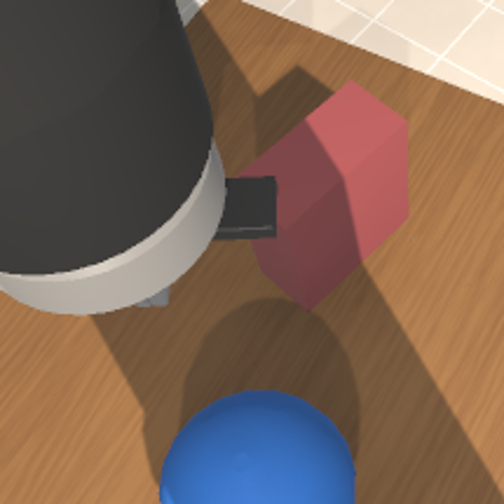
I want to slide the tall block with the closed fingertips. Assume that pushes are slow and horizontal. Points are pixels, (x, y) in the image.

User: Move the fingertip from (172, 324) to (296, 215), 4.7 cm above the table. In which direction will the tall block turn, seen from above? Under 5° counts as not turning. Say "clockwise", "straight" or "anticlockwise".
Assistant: straight
